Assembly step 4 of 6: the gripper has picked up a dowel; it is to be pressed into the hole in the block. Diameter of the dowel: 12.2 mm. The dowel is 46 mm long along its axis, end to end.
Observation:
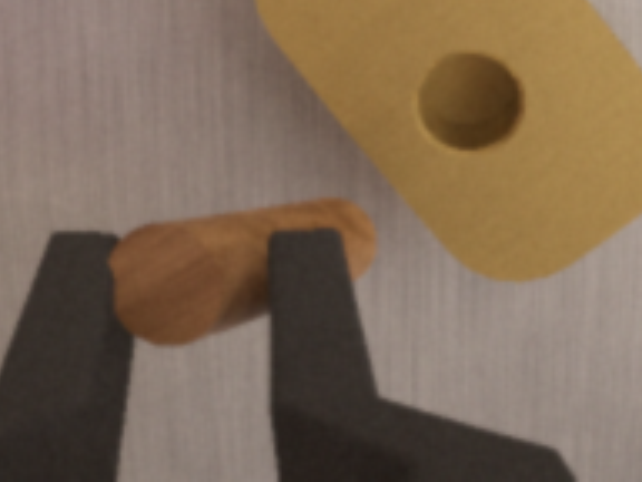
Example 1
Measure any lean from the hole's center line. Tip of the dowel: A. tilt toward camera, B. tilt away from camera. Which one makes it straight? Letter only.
A

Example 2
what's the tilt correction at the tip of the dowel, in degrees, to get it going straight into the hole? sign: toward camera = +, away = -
+14°

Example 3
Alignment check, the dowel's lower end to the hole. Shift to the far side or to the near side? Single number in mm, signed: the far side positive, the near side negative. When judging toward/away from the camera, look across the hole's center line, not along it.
-19.1

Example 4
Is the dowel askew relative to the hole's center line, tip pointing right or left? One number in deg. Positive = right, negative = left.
16
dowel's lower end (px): (332, 241)
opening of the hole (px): (469, 103)
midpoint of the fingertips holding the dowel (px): (200, 284)
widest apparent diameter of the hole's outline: 103 px
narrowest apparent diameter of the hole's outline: 97 px
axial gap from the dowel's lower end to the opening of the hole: 10.4 mm
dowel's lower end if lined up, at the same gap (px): (469, 124)
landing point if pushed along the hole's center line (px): (340, 214)
